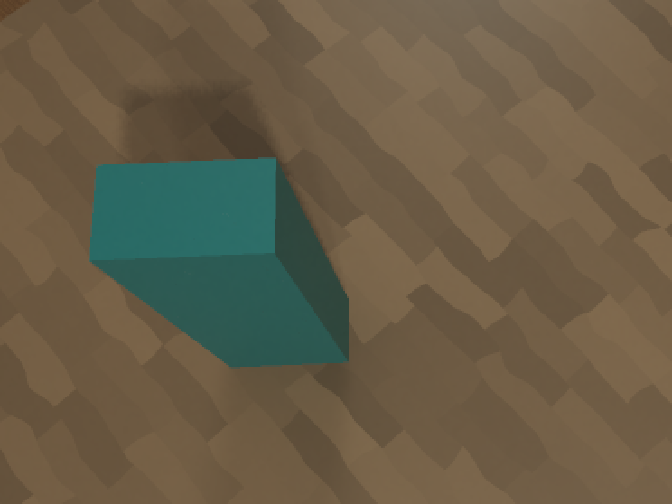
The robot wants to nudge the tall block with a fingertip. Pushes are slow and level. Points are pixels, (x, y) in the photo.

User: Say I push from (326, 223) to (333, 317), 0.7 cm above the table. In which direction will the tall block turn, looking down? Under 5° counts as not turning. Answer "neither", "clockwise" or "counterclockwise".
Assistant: clockwise
